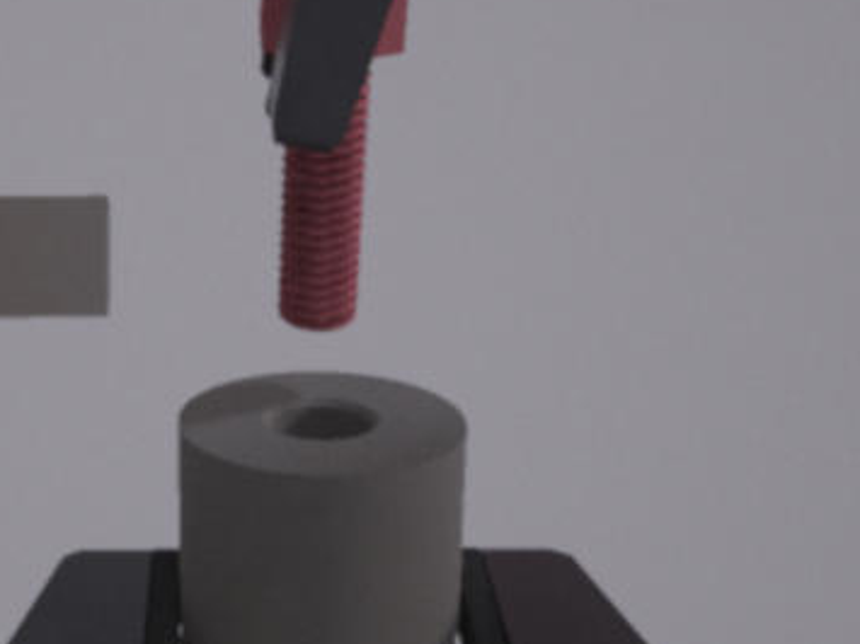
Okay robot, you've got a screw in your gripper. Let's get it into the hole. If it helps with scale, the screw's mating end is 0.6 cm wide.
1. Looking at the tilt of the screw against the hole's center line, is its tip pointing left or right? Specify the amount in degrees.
Left, 1.6°
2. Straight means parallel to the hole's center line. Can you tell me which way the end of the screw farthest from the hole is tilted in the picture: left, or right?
Right
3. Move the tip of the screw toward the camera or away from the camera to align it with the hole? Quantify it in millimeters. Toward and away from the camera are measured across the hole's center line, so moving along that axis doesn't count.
Toward, 6 mm
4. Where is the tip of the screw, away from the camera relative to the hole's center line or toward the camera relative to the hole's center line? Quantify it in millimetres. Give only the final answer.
Away, 6 mm
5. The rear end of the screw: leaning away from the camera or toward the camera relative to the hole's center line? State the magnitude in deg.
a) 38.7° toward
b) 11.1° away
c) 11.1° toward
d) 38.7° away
c
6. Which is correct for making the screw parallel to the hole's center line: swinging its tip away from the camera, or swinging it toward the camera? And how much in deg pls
Toward, 11.1°
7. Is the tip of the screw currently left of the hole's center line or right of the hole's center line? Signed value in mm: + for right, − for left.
0
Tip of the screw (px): (316, 314)
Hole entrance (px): (321, 418)
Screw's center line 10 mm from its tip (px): (322, 189)
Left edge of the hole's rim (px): (269, 416)
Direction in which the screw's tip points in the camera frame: [-0.01, 0.90, 0.44]
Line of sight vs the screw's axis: 62.5°
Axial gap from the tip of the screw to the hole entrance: 6 mm
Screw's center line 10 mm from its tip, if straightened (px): (318, 181)
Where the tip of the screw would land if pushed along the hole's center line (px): (315, 388)
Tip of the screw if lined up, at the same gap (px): (322, 339)
